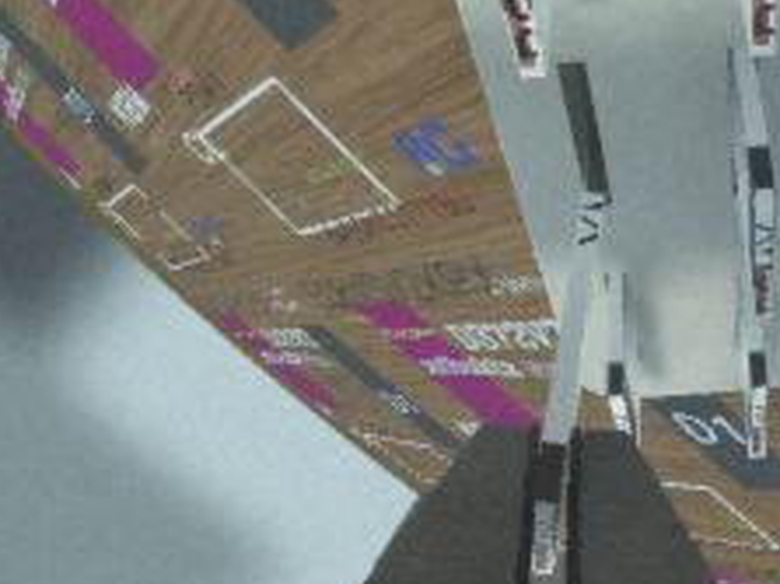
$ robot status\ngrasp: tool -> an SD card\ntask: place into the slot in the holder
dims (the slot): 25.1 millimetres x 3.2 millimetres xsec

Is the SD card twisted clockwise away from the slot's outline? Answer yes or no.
Yes
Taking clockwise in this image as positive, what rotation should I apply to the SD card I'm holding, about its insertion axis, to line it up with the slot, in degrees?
-11°
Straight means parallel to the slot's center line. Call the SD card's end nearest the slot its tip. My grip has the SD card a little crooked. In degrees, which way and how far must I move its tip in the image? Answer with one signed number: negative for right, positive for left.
6°
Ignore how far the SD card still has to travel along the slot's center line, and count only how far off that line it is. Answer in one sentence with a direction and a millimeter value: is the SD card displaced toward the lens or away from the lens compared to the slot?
It is displaced 2.7 mm away from the lens.
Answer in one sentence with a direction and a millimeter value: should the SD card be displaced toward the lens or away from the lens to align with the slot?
It should be displaced 2.7 mm toward the lens.
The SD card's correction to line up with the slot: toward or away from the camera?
Toward
